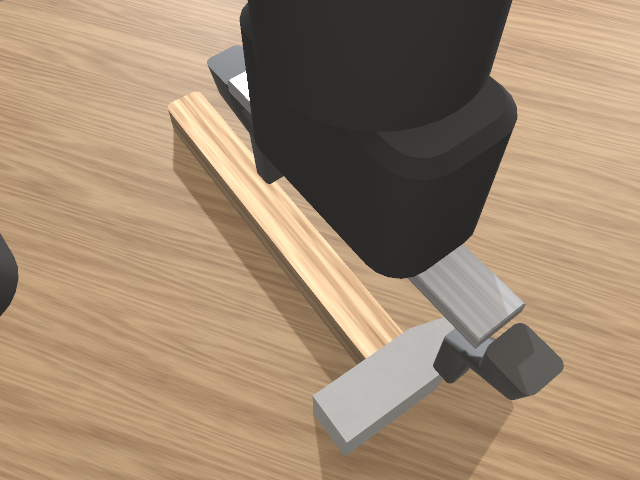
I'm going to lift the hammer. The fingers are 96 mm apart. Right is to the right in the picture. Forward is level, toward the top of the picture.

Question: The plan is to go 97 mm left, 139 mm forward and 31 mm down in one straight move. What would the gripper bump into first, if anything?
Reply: Nothing
